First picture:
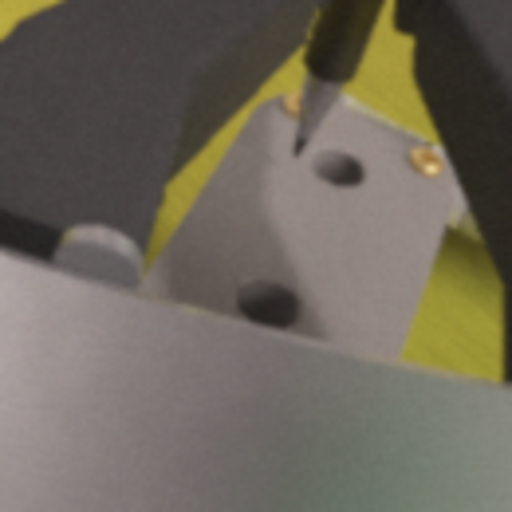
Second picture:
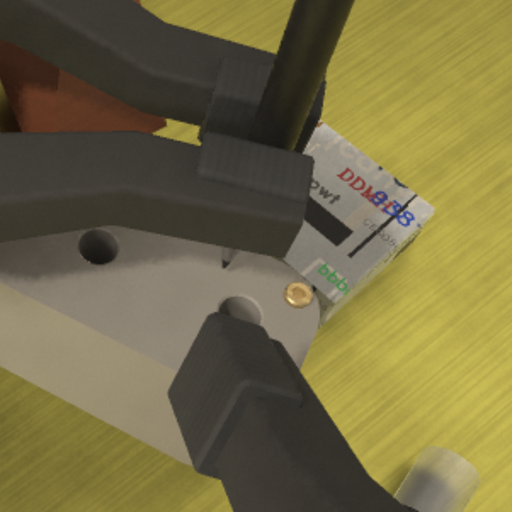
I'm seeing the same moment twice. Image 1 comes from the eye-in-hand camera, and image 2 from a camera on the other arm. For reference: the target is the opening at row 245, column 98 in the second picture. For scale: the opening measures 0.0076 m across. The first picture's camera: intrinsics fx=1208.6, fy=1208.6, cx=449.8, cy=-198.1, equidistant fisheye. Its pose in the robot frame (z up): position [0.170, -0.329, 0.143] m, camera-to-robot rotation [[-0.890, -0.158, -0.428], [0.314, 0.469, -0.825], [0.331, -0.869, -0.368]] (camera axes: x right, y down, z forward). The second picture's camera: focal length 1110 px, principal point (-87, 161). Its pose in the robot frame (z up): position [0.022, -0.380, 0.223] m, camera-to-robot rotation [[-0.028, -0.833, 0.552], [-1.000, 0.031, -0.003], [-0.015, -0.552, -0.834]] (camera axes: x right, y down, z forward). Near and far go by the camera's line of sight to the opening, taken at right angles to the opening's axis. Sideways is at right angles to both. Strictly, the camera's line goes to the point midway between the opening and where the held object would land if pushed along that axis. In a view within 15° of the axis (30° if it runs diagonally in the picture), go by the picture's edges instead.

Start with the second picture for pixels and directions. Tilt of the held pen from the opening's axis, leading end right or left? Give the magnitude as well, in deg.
Right, 2°
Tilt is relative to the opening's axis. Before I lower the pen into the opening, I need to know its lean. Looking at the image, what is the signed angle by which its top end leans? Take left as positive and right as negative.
2°
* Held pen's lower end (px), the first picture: (295, 156)
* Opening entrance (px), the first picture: (269, 302)
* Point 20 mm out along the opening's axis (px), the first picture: (315, 183)
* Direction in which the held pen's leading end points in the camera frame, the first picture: [-0.33, 0.85, 0.40]
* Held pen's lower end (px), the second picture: (223, 267)
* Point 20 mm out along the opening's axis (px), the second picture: (112, 190)
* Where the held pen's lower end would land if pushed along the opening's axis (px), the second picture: (219, 276)
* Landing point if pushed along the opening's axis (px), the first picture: (288, 176)
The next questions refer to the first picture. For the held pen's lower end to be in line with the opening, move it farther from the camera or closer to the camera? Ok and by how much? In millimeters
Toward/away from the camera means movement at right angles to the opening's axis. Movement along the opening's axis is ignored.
Closer, 22.6 mm
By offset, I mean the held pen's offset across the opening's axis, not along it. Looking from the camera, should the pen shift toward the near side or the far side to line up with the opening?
Near side
